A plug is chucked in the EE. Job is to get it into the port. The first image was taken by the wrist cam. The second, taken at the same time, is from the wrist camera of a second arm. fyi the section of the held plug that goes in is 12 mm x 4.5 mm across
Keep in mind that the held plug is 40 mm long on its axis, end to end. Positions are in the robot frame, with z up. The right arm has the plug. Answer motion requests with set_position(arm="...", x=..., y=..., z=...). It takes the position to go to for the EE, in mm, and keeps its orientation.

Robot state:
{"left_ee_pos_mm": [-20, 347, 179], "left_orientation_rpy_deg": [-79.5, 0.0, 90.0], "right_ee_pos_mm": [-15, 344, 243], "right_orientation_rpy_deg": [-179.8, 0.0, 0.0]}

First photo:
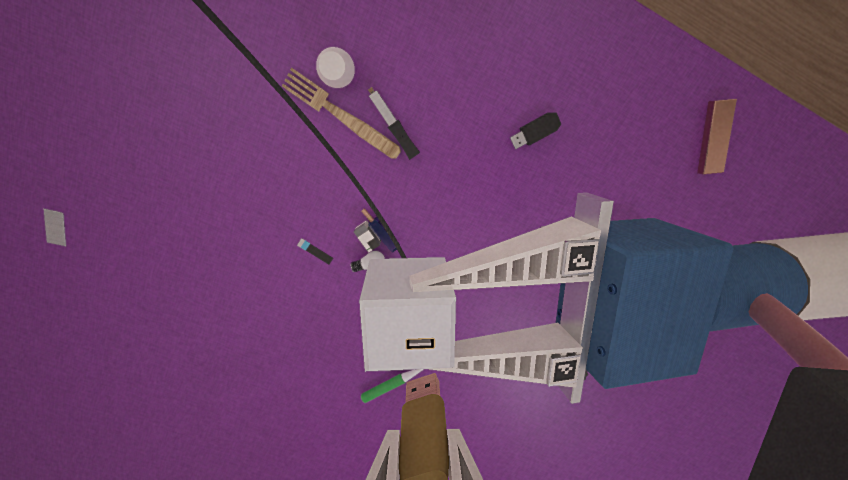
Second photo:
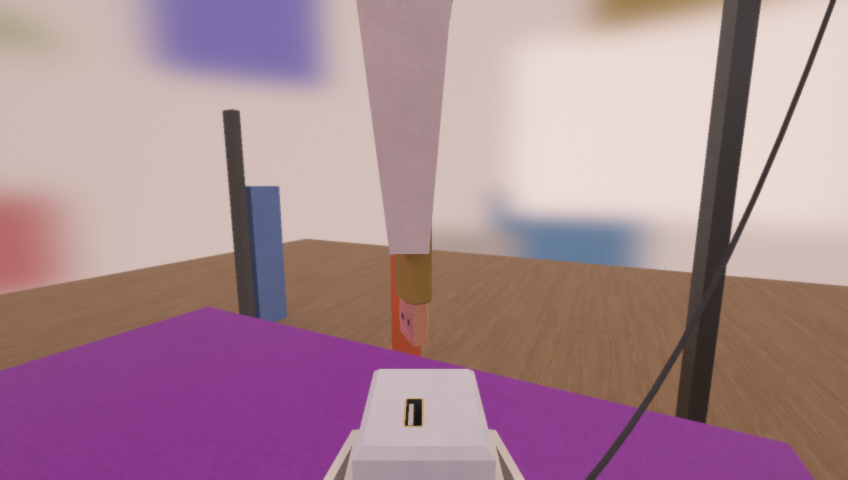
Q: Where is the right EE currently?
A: [-15, 344, 243]
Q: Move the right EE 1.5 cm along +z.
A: set_position(arm="right", x=-15, y=344, z=258)
